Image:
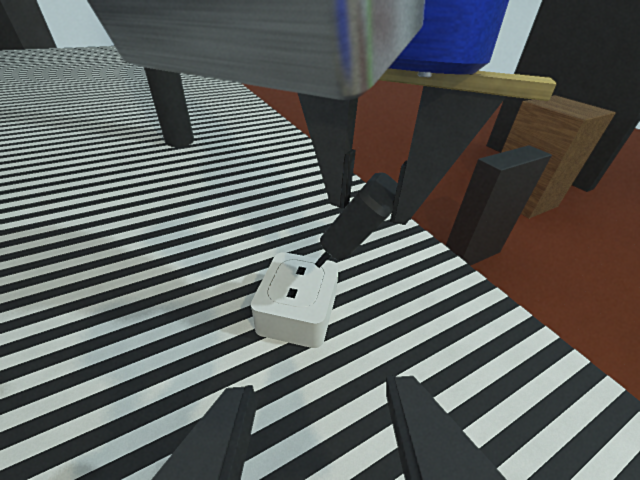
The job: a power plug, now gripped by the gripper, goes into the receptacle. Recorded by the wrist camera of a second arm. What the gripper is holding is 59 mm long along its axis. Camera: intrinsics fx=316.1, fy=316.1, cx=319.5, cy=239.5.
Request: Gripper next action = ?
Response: Swing the power plug's back end 28° to the left and 7° away from the viewer, pivoting on its tip. Roll it 13° anticlockwise, as seen from its back end. Shift the power plug 19 mm to the left and 6 mm away from the viewer. Then guide it straight in.
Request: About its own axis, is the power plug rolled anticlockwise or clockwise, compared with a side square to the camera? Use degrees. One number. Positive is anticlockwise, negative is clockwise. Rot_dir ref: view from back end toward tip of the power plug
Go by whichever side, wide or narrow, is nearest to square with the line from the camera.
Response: +3
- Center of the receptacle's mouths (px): (296, 281)
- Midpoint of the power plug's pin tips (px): (325, 254)
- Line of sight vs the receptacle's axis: 43°
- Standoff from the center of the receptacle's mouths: 31 mm
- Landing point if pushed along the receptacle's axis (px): (323, 288)
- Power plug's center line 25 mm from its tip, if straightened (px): (327, 222)
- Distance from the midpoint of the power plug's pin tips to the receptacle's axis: 20 mm
